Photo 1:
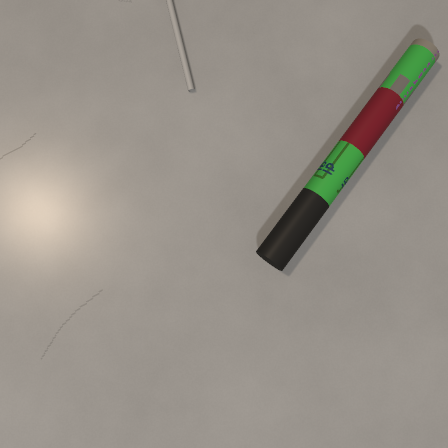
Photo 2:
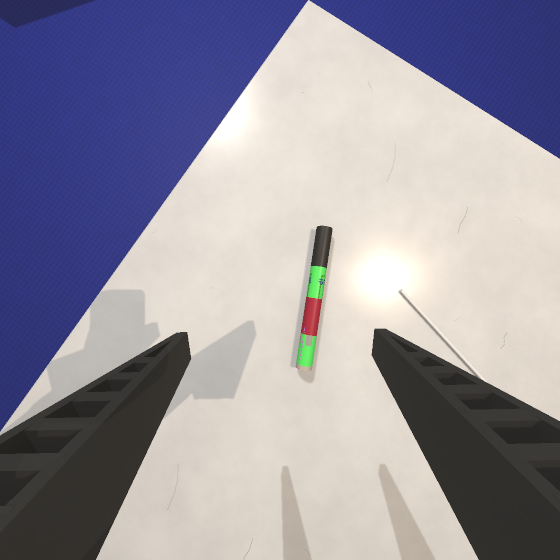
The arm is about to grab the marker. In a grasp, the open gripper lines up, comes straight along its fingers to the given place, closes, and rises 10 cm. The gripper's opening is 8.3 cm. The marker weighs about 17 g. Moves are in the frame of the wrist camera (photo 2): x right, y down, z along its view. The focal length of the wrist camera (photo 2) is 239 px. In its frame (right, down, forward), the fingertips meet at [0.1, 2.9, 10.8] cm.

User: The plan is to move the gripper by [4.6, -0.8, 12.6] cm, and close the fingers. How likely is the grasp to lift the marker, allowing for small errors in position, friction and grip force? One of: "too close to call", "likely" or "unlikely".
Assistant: likely

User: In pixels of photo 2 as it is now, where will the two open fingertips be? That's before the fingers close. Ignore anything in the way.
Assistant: [285, 301] and [370, 300]

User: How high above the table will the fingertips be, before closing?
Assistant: 1.1 cm

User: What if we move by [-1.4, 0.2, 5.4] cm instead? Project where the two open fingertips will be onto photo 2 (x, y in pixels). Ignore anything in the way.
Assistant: [199, 327] and [321, 324]

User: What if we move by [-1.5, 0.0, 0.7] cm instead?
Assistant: [164, 341] and [336, 338]

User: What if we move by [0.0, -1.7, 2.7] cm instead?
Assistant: [207, 302] and [354, 299]

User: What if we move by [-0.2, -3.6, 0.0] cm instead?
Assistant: [184, 265] and [367, 262]

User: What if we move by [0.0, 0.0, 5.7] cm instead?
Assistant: [220, 322] and [340, 320]

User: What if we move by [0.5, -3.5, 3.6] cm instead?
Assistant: [219, 271] and [357, 269]

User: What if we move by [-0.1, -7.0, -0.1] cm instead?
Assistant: [186, 190] and [372, 186]
